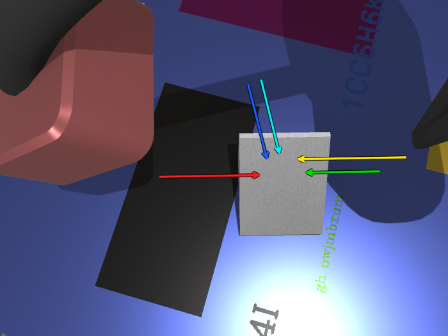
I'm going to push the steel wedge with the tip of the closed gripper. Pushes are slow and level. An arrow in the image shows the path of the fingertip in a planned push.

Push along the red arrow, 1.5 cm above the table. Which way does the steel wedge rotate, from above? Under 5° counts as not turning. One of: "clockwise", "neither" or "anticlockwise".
neither
